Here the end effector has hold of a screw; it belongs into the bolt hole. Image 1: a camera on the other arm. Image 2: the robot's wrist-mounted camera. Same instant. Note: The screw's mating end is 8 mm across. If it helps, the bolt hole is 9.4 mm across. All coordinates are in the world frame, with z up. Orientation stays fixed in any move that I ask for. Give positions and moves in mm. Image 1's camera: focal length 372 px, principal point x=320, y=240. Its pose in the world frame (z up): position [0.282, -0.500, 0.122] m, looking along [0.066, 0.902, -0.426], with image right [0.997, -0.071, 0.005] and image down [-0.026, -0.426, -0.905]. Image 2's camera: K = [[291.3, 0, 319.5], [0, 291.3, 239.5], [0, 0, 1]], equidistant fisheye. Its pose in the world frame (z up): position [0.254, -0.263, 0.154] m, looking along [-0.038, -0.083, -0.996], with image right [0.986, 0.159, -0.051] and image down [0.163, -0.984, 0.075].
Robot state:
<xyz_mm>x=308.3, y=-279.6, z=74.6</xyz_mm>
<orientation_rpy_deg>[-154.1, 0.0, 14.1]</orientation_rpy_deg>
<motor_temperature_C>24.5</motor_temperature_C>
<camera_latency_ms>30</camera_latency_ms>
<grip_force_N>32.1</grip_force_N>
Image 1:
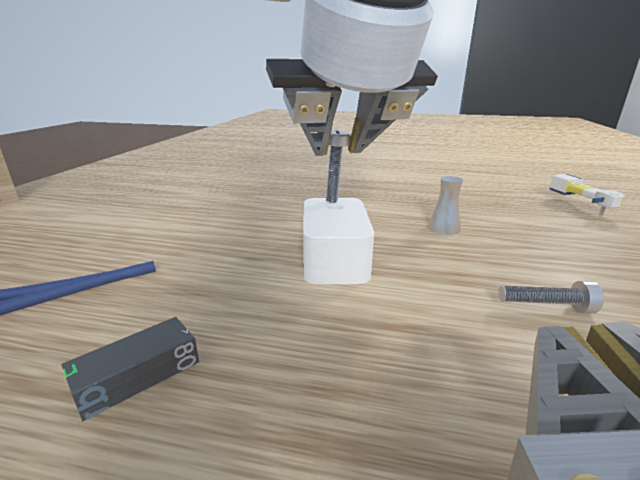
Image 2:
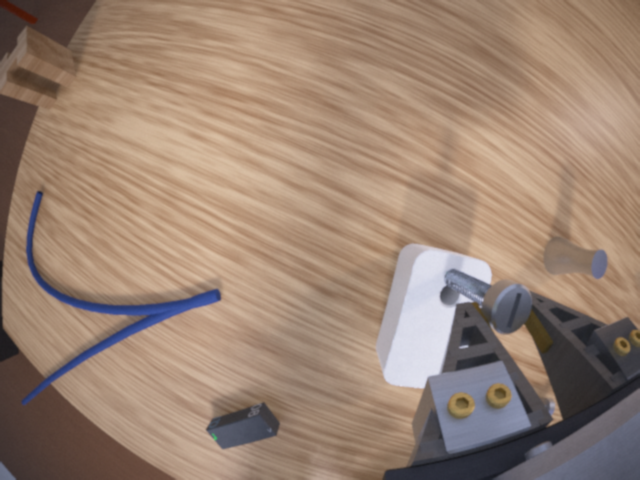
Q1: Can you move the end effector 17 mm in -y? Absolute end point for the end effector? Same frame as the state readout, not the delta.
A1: x=308.3, y=-296.6, z=74.6
